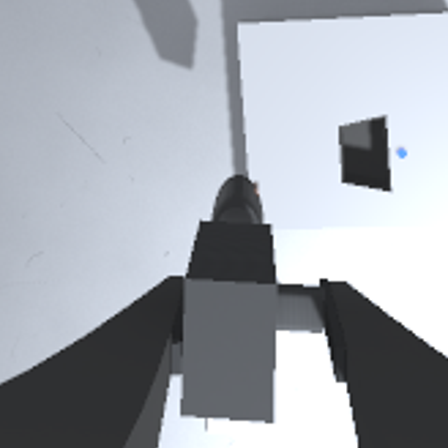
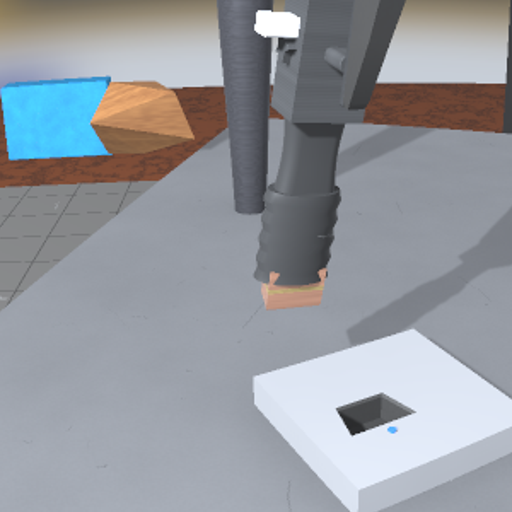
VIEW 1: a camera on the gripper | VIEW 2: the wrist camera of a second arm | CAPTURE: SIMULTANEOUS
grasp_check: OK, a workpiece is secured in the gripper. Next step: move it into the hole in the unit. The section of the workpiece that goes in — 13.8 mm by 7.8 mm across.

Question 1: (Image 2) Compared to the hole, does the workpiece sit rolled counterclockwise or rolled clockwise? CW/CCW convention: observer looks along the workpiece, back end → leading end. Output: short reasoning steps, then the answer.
Across its leading end, its midline runs from (261,301) to (311,297)
Matched to the hole, that would run from (262,303) to (310,296)
So it's rolled about 5° clockwise
Final answer: Clockwise

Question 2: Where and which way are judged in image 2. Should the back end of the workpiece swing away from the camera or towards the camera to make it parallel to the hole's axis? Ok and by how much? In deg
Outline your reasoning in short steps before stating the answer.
If it were straight, the workpiece would be seen about 63° from end-on
It's seen about 60° from end-on
Its back end leans 63 - 60 = 3° towards the camera, so its leading end points away from the camera
Final answer: Away, 3°

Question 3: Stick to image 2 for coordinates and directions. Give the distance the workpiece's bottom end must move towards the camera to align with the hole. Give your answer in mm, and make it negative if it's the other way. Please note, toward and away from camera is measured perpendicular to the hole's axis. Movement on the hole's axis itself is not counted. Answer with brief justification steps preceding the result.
Image 2: leading end at (287,299), hole at (371,411)
Image 1: leading end at (238,213), hole at (364,154)
Let g be the gap along the axis, d the offset away from image 2's camera, and s the offset to the right in image 2
s ≈ -19.7 mm
In image 2 it looks 25.4 mm out along the axis: 0.82 g + 0.58 d + 0.04 s = 25.4
In image 1 it looks -26.5 mm across the axis (right is positive): -0.87 d + 0.5 s = -26.5
Solving: g = 18.4 mm, d = 19.1 mm
Final answer: 19.1

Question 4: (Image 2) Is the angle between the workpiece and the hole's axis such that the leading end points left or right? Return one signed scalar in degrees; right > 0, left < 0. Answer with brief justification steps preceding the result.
Leading end at (287,299)
50 mm back along its center line: (319,94)
If it were straight, that would be at (283,89)
The difference has a component of 36.3 px right
At about 4.74 px/mm, that's 36.3 / 4.74 = 7.7 mm
Its back end leans asin(7.7 / 50) = 9° that way, so its leading end points left
Final answer: -9

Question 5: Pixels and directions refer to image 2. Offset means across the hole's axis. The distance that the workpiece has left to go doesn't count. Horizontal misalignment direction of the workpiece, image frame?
left
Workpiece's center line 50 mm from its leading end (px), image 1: (233,283)
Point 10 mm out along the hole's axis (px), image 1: (365,166)
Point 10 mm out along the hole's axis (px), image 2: (373,374)
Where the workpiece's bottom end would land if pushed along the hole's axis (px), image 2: (288,366)
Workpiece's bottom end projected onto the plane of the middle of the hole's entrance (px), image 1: (248,187)

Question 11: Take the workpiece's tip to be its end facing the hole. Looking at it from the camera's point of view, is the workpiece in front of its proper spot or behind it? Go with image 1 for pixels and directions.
behind

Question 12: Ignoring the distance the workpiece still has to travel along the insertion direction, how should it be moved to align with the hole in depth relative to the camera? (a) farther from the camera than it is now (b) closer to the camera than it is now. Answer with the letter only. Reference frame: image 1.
b
